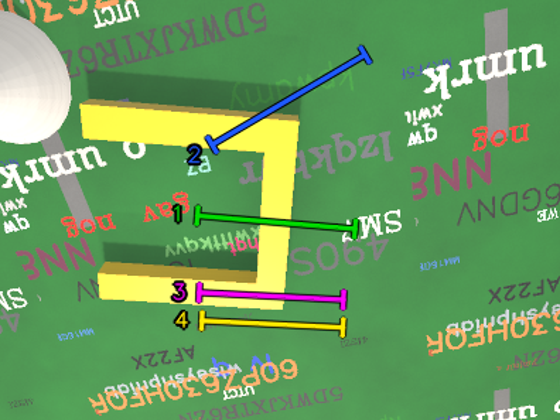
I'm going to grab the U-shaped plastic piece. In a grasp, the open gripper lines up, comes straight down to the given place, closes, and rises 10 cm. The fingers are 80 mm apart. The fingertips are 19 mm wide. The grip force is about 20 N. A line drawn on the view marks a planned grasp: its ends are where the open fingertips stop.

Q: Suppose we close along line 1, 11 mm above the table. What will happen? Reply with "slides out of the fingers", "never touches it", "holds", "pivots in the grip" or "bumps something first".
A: holds
